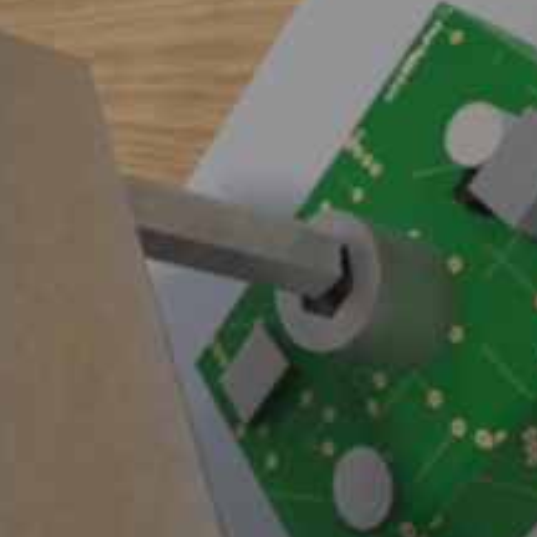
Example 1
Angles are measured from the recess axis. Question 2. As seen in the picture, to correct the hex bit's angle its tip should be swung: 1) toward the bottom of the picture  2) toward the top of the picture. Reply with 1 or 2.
1
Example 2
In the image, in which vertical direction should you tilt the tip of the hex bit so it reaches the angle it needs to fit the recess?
Down
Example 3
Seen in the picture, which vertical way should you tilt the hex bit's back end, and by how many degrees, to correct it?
Up, 3°
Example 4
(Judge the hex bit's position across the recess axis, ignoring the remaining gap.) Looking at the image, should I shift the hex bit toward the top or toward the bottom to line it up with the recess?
Shift it toward the bottom of the image.
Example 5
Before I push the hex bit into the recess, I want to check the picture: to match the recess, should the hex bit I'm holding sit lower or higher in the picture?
lower
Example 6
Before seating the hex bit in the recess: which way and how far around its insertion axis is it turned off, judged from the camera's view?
clockwise 14°
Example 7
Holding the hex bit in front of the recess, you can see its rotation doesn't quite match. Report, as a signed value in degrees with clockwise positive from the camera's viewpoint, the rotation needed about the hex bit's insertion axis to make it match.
-14 degrees
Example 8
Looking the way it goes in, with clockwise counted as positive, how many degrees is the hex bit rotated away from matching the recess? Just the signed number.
+14
